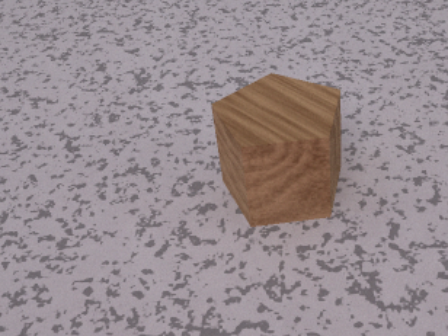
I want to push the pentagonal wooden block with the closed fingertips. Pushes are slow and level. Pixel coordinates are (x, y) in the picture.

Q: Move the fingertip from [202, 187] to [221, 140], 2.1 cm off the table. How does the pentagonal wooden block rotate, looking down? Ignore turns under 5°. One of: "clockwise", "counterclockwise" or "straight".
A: clockwise
